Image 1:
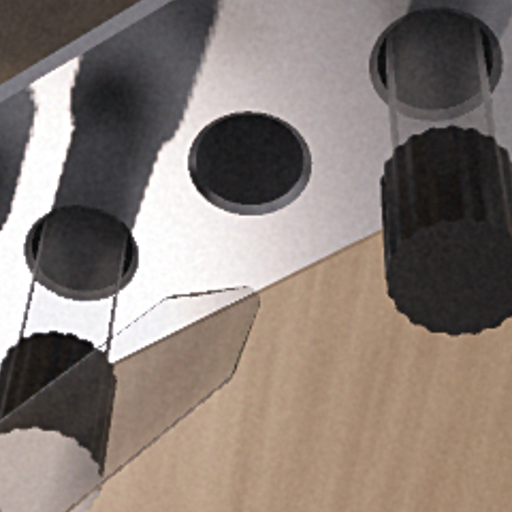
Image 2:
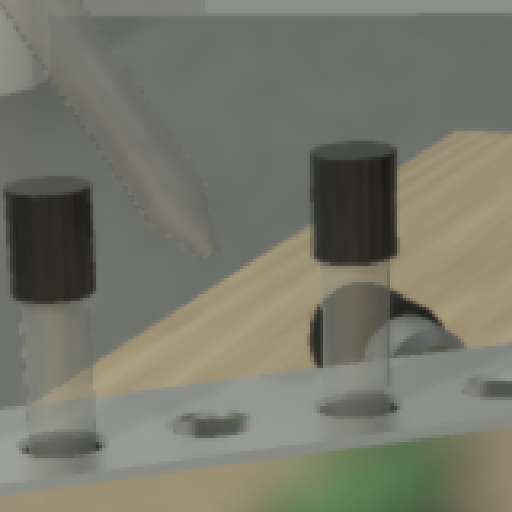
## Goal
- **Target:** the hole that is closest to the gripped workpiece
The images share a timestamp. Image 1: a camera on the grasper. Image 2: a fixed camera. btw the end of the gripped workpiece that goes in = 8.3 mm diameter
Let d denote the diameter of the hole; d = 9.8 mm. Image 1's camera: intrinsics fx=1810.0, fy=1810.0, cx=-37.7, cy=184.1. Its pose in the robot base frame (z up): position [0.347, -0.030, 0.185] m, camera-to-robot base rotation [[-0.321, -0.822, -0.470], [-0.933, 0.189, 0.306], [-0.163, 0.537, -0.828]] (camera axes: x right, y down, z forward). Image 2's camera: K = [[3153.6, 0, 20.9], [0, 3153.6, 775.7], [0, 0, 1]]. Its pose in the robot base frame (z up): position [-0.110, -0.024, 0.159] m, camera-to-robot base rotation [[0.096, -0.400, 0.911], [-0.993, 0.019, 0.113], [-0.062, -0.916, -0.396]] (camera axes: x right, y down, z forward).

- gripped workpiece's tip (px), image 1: (250, 297)
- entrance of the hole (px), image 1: (249, 164)
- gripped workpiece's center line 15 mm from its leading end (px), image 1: (133, 388)
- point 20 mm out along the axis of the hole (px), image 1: (241, 293)
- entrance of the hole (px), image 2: (211, 424)
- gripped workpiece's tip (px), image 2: (211, 255)
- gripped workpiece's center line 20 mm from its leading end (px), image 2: (117, 116)
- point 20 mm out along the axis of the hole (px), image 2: (205, 264)
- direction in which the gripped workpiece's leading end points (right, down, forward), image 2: [0.57, 0.81, 0.13]
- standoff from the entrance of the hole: 21.0 mm
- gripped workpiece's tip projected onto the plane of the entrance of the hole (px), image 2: (218, 423)
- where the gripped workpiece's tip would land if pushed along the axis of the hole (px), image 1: (257, 160)
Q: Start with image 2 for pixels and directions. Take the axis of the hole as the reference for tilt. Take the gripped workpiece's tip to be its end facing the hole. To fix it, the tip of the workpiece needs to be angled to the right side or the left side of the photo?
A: It needs to be angled to the left side.
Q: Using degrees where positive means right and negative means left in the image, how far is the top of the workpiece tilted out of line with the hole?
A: -32°
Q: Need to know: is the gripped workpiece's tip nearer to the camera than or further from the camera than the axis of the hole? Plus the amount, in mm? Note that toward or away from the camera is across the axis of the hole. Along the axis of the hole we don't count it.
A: 0.2 mm further
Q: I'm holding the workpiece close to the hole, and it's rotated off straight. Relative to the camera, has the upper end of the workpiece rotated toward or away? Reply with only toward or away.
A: away
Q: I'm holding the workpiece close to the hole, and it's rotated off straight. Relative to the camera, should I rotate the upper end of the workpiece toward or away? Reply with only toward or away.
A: toward
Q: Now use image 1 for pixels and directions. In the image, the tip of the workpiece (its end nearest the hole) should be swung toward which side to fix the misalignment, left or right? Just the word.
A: left
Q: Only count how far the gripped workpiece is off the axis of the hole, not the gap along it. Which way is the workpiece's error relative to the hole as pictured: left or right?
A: Right
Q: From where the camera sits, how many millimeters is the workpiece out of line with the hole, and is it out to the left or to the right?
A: 0.7 mm, to the right
